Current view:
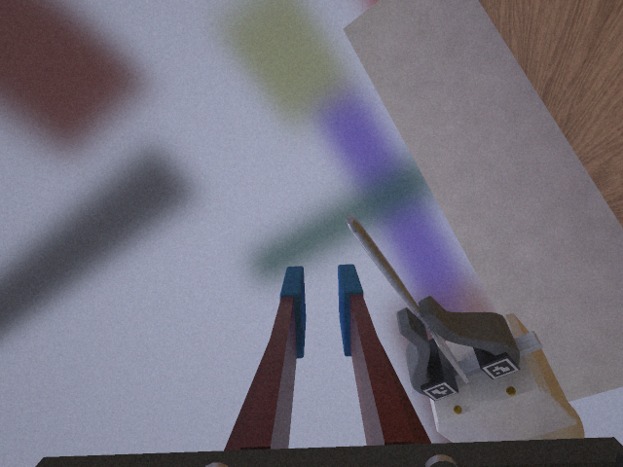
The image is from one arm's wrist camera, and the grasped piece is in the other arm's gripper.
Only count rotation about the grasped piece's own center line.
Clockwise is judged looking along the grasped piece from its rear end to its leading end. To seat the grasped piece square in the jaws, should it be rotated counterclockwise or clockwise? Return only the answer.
Counterclockwise
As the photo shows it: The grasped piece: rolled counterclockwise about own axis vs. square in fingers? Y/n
Yes
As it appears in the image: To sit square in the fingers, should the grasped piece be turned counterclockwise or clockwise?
Clockwise
